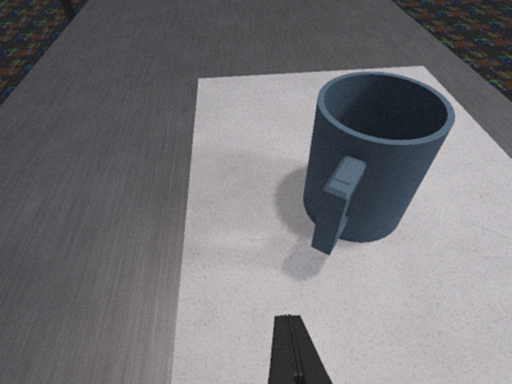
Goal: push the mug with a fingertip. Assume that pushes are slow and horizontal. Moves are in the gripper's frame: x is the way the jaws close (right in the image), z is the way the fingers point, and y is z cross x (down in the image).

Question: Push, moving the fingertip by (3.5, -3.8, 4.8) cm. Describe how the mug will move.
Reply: It slides along with almost no turn.

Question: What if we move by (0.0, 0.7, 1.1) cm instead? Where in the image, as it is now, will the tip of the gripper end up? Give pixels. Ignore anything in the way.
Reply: (284, 323)

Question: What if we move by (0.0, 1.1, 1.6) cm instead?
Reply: (283, 325)

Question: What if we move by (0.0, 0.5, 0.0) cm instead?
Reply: (287, 335)

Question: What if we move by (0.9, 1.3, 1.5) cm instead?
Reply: (304, 330)

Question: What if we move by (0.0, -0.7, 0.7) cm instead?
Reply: (285, 296)

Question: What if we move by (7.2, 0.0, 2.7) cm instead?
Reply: (440, 284)

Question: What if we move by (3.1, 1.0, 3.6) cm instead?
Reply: (342, 297)
